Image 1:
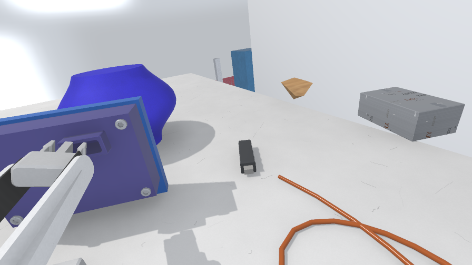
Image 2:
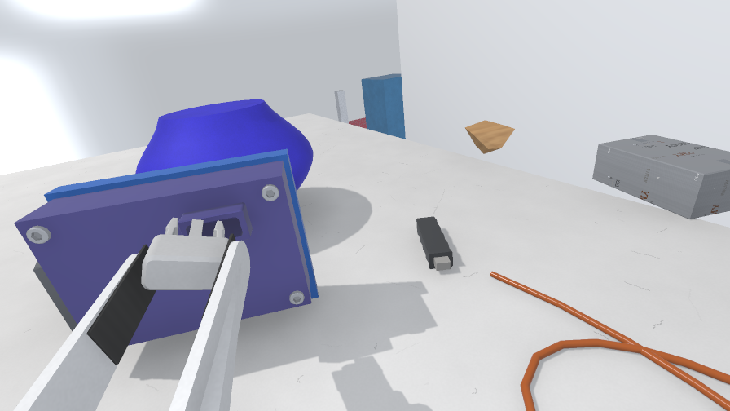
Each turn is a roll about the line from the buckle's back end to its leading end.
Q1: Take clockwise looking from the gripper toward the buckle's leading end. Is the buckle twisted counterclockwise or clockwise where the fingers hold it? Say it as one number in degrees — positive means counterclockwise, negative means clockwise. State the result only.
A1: -19
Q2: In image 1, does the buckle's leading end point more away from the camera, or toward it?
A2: Away
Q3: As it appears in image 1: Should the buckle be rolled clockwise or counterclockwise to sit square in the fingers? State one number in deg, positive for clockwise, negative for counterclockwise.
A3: -19
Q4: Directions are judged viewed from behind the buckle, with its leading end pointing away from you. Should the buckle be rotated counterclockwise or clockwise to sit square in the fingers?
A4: Counterclockwise
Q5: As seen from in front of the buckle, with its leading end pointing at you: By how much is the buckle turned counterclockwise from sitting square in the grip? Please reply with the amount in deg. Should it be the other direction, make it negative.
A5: 19
